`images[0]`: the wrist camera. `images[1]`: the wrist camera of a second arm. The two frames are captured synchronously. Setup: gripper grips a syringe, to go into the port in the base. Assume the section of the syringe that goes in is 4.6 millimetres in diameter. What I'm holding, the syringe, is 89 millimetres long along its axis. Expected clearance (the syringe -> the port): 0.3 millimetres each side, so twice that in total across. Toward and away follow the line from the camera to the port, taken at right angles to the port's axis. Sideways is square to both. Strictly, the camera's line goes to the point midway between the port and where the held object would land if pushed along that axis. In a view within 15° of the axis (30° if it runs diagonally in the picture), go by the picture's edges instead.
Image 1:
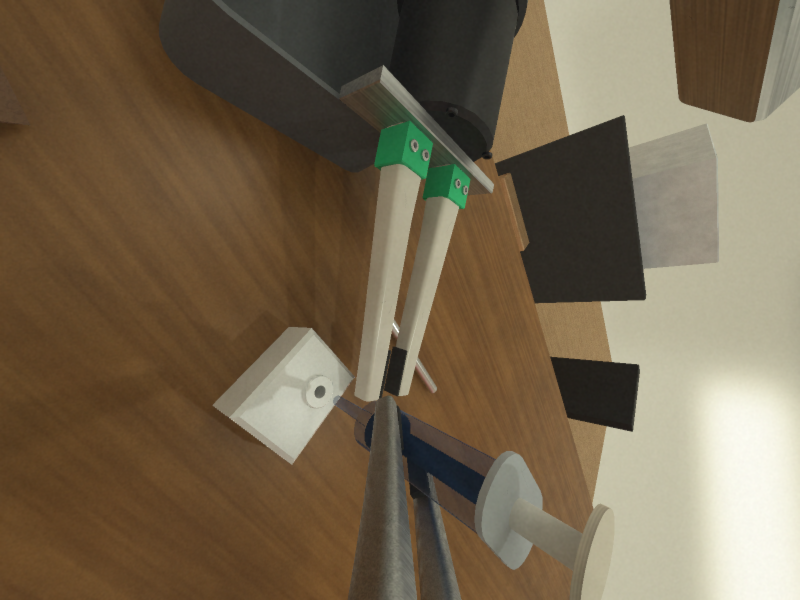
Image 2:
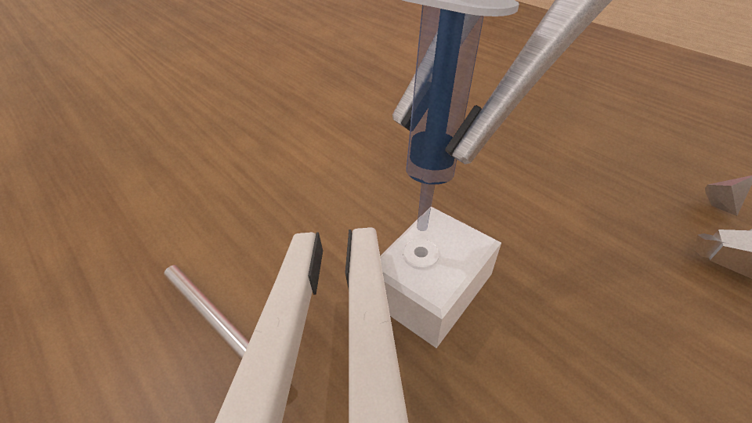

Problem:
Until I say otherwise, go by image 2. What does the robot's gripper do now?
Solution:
Swing the syringe's rear end 2 degrees left and 7 degrees towards the camera, pivoting on its tip. Shift the syringe 1.0 mm towards the camera. Then push it straight in.
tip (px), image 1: [337, 400]
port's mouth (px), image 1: [320, 391]
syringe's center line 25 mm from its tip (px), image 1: [375, 424]
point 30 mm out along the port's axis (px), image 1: [365, 407]
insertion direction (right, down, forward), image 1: [-0.72, 0.04, 0.70]
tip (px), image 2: [422, 227]
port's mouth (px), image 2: [421, 251]
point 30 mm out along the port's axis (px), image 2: [426, 192]
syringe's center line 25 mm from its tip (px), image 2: [430, 167]
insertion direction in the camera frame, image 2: [0.01, 0.70, 0.71]
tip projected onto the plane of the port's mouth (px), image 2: [419, 249]
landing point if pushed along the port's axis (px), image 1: [320, 394]
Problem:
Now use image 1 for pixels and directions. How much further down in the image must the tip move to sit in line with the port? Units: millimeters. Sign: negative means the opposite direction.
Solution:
-0.9
